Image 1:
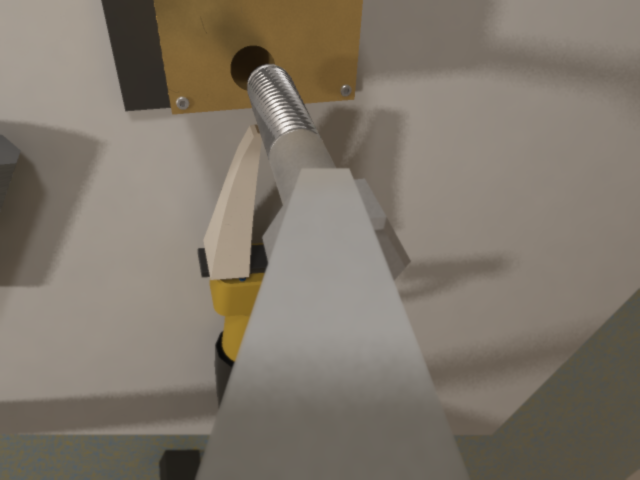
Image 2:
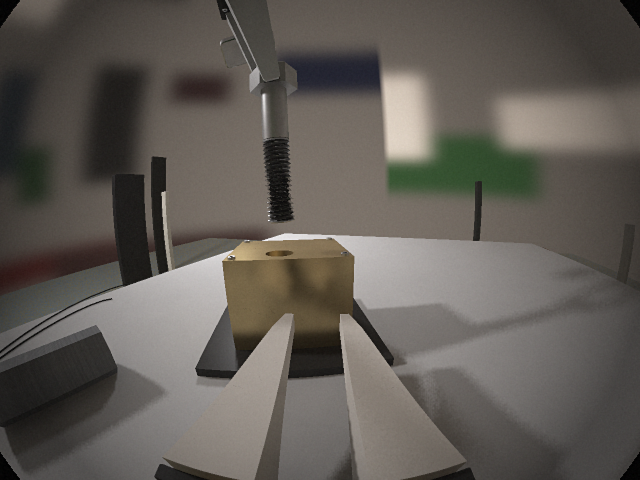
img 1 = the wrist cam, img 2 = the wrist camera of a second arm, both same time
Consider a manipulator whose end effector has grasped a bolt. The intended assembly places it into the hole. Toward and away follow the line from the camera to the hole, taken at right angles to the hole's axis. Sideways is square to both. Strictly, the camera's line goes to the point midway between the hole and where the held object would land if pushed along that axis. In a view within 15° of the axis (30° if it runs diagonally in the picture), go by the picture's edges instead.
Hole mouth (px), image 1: (253, 69)
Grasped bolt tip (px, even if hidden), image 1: (269, 86)
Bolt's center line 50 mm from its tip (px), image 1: (292, 142)
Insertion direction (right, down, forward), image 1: [-0.30, -0.59, 0.75]
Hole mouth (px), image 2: (279, 253)
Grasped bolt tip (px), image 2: (281, 221)
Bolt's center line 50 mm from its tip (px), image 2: (276, 153)
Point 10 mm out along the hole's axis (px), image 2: (278, 240)
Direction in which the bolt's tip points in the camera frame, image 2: [0.07, 0.98, 0.21]
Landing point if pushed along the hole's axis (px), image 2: (282, 253)
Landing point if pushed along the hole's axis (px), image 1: (258, 68)
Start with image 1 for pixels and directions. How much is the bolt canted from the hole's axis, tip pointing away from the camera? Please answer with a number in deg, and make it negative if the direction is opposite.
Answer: 0.0
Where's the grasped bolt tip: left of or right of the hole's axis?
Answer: Right
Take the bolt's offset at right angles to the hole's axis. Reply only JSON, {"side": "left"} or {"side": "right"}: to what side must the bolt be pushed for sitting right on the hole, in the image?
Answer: {"side": "left"}
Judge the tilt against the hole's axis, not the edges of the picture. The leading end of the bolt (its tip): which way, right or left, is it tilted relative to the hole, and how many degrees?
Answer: Right, 4.0°
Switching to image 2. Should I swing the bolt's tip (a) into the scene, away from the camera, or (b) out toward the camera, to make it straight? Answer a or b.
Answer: b
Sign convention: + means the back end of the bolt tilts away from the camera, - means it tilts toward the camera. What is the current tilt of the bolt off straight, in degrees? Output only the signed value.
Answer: -1.8
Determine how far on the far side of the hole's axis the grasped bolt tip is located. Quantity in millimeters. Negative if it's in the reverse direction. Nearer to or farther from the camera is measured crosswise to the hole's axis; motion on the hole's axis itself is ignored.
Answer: 0.2
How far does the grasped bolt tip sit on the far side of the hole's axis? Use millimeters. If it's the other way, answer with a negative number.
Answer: 0.2
